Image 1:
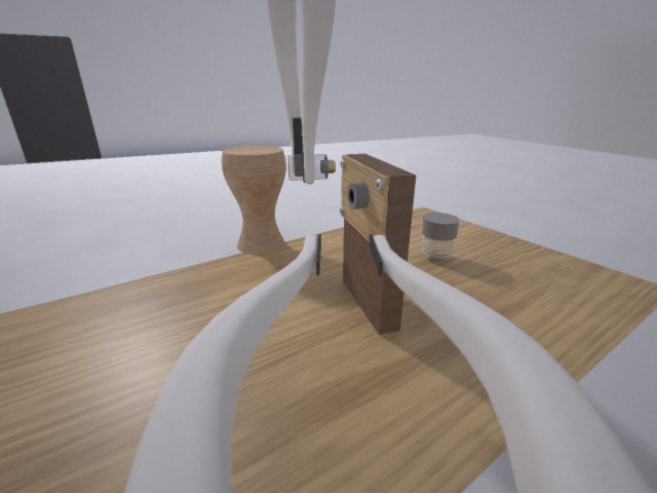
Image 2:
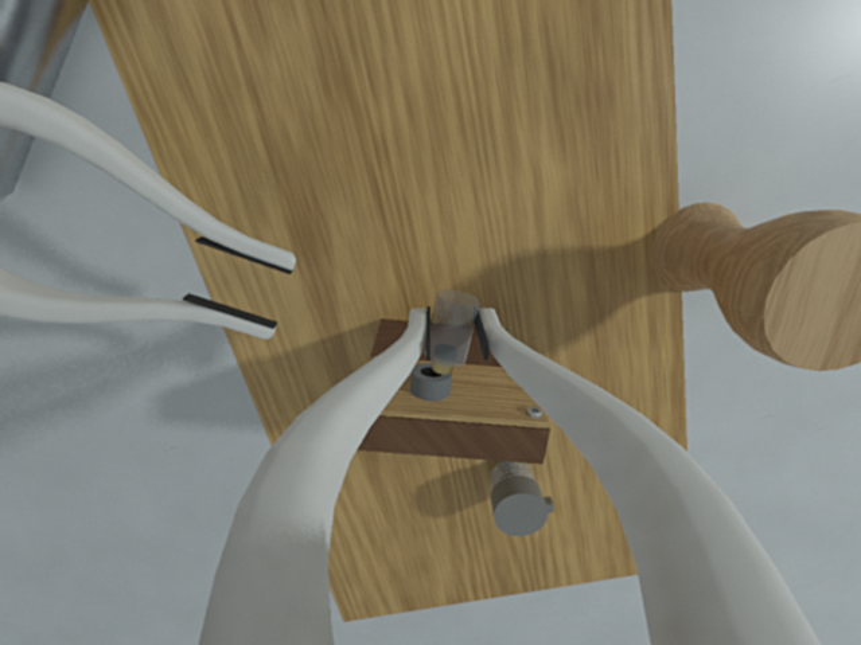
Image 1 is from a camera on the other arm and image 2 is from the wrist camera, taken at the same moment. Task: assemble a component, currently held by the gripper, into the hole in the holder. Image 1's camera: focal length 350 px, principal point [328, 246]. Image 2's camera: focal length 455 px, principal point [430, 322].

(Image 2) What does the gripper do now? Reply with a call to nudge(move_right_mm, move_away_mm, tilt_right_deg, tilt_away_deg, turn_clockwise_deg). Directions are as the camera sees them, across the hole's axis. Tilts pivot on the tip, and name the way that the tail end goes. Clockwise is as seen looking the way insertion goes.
nudge(-3.7, 18.4, -6, 0, 0)
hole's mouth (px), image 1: [351, 196]
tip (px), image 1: [334, 166]
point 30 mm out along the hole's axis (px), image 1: [304, 200]
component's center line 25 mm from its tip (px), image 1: [292, 167]
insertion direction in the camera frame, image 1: [0.96, -0.12, 0.26]
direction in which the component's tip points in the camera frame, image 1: [0.98, -0.07, 0.18]
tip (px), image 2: [442, 369]
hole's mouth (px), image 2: [431, 371]
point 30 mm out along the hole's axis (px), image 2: [438, 300]
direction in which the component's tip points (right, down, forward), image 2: [-0.19, 0.92, 0.35]
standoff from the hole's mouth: 10 mm
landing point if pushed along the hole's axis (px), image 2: [439, 395]
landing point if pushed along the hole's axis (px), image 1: [350, 165]
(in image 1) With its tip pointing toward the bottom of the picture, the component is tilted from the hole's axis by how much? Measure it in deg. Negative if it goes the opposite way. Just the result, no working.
2
